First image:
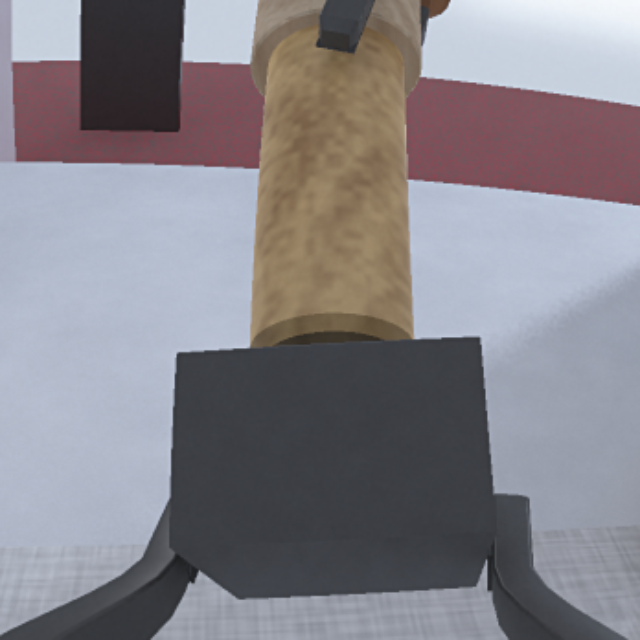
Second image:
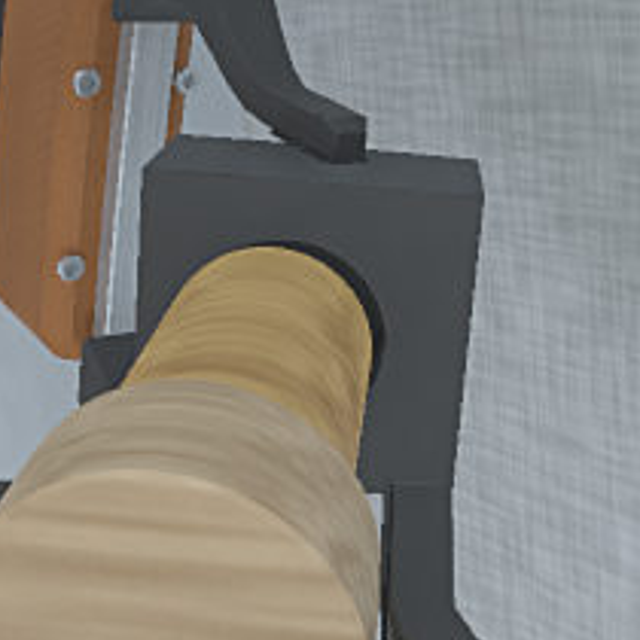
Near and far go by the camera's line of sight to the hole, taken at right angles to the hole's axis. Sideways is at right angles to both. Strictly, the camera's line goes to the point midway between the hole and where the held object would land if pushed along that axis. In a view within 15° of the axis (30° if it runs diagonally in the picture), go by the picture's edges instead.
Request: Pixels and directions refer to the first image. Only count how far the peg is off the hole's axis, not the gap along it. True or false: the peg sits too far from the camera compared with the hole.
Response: False

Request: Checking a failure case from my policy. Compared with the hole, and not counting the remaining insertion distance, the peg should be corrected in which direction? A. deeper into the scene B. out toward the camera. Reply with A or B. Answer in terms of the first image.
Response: A

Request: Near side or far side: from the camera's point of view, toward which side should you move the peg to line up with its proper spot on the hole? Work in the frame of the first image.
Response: Far side

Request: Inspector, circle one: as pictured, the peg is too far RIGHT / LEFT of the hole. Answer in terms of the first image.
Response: Left

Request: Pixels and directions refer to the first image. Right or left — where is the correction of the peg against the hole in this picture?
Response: Right
